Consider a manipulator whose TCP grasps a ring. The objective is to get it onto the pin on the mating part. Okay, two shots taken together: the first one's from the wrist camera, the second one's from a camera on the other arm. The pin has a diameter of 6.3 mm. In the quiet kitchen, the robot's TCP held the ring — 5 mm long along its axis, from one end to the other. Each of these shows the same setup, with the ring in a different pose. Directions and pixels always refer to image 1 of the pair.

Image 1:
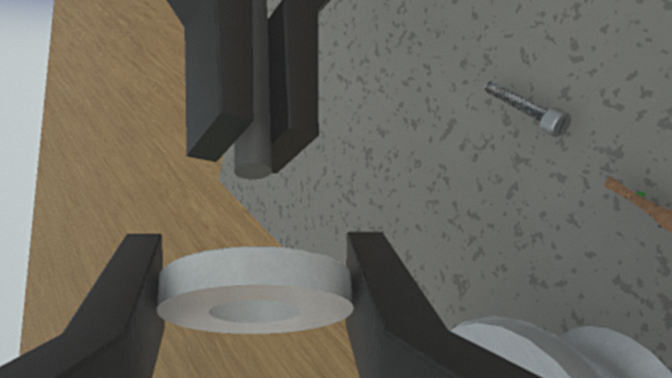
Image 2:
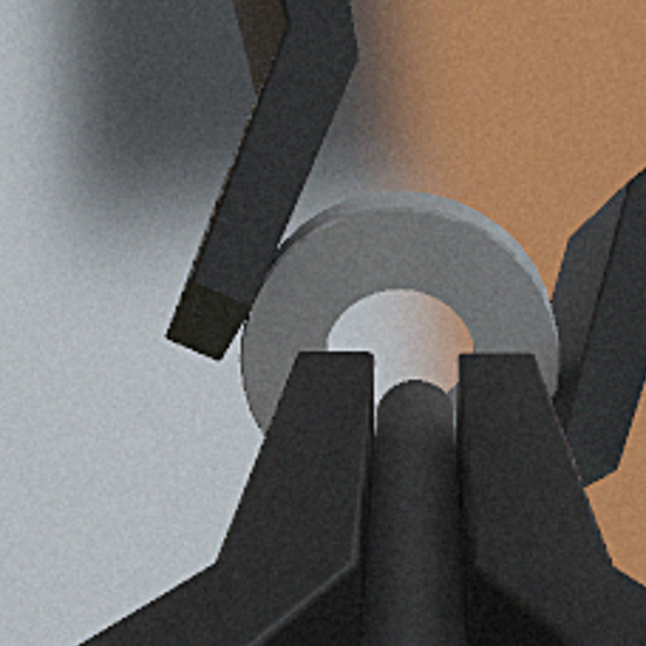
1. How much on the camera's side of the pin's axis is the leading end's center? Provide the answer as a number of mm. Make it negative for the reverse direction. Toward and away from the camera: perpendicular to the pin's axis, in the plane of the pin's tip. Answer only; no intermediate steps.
-3
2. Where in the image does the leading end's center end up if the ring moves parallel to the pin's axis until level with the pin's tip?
[254, 179]

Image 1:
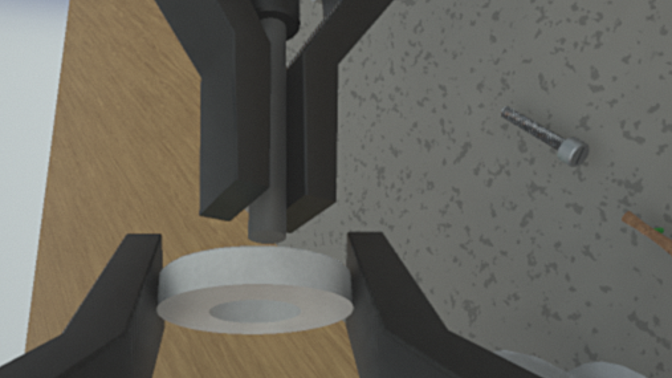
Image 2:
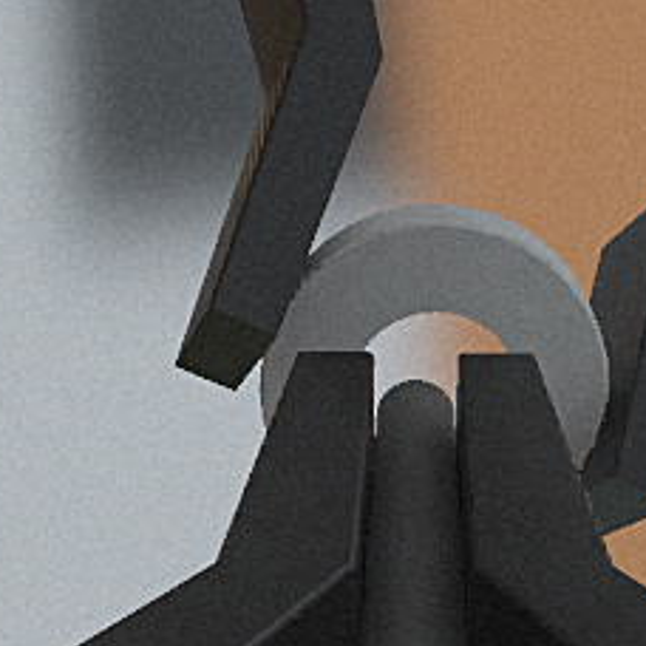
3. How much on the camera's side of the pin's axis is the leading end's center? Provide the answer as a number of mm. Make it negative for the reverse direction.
0
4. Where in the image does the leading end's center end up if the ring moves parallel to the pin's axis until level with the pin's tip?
[255, 237]

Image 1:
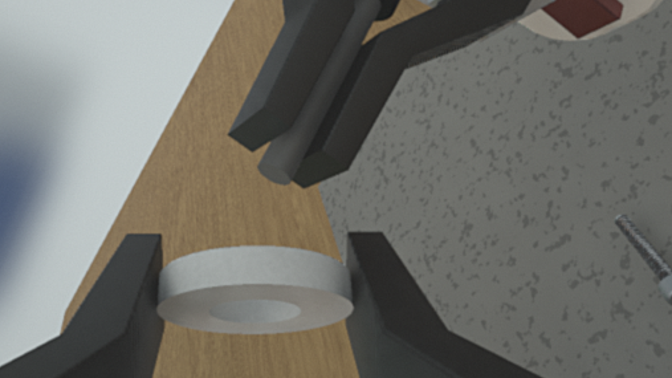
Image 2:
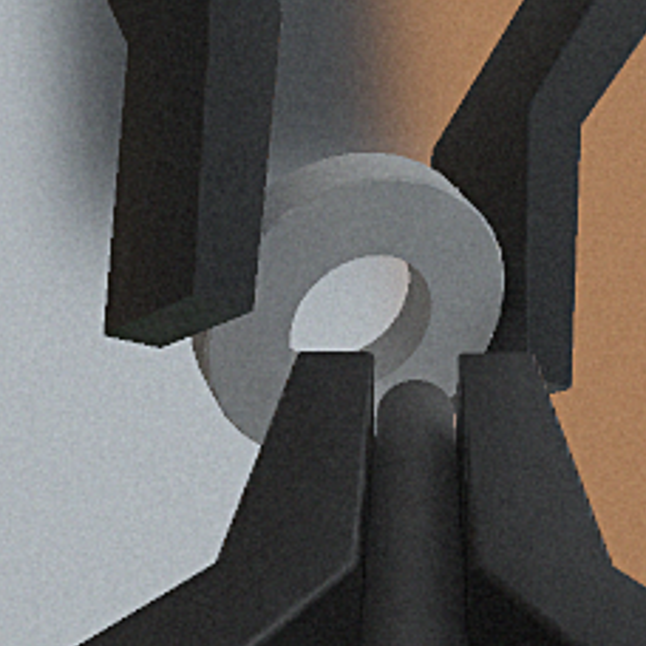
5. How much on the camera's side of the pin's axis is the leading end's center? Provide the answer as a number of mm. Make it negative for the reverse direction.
0
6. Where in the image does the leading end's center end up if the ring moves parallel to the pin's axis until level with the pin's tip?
[299, 189]
